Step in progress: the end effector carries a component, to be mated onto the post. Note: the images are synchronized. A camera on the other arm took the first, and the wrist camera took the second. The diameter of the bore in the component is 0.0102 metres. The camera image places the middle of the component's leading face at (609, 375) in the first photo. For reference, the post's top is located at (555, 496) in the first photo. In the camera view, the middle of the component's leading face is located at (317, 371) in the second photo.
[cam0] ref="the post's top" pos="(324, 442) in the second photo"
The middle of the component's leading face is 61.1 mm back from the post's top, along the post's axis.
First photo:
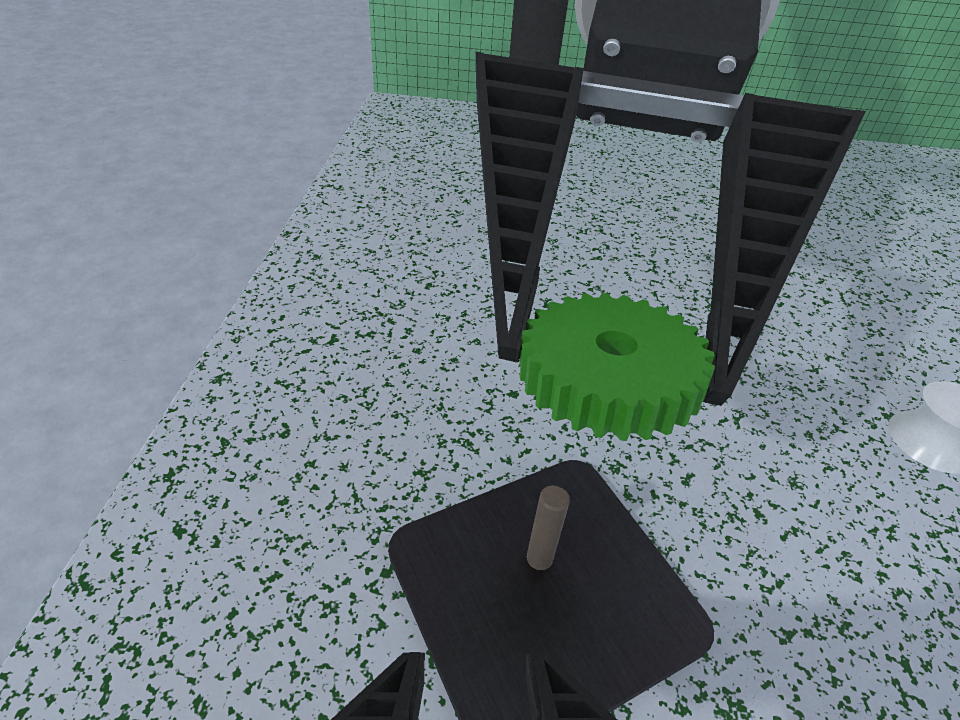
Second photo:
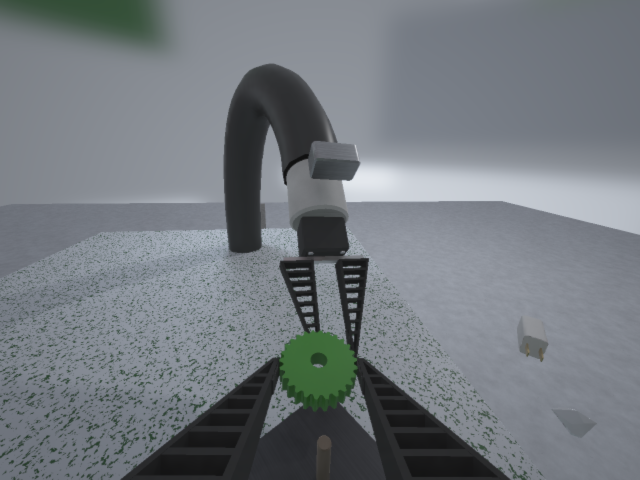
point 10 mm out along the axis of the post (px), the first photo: (559, 478)
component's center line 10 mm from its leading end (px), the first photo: (616, 344)
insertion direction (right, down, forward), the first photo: [-0.06, 0.73, 0.68]
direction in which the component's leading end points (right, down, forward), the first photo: [-0.03, 0.79, 0.61]
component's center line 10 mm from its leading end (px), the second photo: (318, 360)
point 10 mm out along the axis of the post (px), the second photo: (324, 432)
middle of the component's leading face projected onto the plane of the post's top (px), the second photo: (316, 436)
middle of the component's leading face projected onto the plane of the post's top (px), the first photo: (571, 509)
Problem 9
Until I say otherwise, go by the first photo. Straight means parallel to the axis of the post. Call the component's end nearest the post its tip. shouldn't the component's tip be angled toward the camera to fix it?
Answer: no
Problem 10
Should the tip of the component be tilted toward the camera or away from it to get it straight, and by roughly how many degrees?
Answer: Away from the camera, 5°
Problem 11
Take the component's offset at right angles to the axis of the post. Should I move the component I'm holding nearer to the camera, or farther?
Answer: I should move it farther.
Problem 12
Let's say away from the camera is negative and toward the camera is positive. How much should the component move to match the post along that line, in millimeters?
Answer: -3 mm
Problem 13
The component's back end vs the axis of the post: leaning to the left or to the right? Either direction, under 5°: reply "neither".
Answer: neither
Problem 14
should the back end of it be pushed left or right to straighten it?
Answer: right
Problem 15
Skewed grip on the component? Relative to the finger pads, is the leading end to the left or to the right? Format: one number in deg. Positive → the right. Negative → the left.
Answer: 4
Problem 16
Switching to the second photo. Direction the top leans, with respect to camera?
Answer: Toward the camera.
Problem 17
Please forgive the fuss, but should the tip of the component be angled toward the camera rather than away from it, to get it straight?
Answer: Yes
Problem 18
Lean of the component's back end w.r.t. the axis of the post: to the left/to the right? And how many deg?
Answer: right, 3°
